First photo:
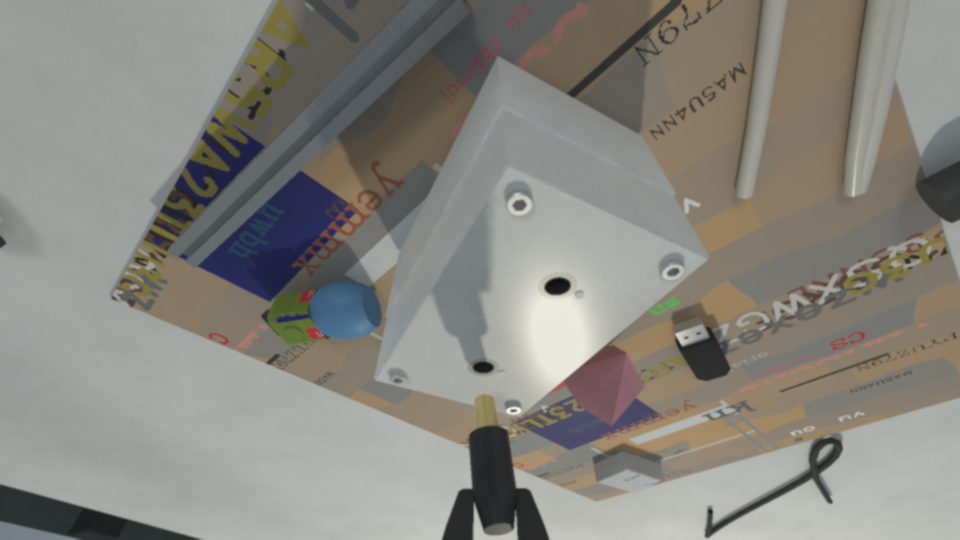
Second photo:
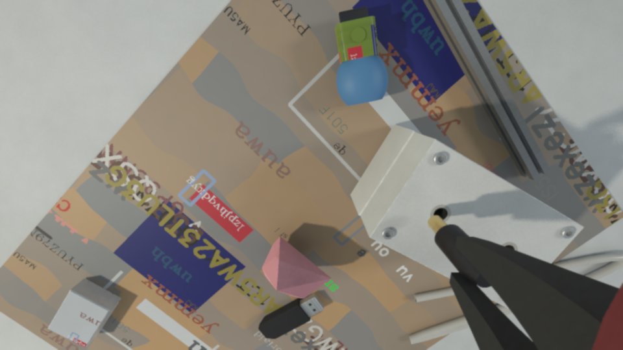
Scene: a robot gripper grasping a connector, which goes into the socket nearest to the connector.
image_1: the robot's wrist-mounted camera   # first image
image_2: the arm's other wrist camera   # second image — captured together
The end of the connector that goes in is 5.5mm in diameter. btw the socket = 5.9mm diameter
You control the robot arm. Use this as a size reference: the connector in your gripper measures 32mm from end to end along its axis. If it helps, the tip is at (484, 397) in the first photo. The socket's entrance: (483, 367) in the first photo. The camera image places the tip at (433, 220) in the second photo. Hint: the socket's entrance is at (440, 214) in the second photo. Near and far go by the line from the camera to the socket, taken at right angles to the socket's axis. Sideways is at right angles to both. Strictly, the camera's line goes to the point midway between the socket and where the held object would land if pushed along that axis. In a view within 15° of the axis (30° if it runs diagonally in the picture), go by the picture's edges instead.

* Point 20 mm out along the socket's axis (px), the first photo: (483, 440)
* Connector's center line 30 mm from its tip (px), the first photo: (497, 519)
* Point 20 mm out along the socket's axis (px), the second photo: (467, 238)
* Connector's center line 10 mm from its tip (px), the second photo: (446, 234)
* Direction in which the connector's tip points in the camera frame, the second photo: [-0.07, -0.36, 0.93]
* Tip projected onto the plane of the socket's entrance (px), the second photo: (427, 214)
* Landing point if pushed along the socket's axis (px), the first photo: (484, 378)
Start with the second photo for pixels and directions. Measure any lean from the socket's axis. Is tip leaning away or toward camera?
toward
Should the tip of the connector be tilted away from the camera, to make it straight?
Yes
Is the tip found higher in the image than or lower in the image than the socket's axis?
Lower
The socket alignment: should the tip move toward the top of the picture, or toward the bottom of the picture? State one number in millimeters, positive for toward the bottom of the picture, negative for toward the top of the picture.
-3.7
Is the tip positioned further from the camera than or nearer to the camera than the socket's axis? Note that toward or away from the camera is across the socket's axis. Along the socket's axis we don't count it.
Nearer
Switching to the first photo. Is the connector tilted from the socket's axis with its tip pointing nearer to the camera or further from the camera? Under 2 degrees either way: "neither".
Further
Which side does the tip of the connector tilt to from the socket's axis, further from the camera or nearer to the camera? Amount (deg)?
Further, 4 degrees
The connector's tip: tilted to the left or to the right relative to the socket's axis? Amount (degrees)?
Left, 5 degrees
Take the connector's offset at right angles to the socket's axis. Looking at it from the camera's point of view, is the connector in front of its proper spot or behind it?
behind
